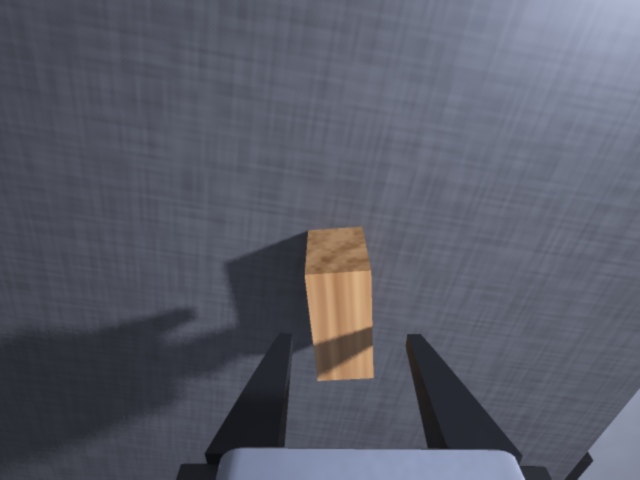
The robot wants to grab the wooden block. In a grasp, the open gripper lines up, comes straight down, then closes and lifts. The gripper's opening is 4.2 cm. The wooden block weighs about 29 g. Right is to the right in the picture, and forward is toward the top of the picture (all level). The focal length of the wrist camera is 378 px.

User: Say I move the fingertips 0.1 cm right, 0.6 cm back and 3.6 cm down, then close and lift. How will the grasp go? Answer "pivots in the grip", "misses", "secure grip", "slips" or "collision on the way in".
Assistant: secure grip

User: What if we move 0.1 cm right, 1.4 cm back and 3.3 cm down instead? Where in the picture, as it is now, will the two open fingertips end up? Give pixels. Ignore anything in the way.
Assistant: [301, 311] and [392, 311]

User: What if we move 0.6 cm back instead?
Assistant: [293, 350] and [404, 351]

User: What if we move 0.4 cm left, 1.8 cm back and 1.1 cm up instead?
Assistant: [282, 397] and [397, 398]

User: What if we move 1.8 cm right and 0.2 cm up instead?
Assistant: [342, 343] and [457, 344]

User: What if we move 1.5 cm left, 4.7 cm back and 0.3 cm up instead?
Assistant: [261, 428] and [361, 429]

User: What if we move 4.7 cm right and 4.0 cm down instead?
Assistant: [399, 278] and [490, 278]

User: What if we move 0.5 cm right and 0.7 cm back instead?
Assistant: [306, 352] and [417, 353]

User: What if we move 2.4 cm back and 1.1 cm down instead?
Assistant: [296, 363] and [395, 363]
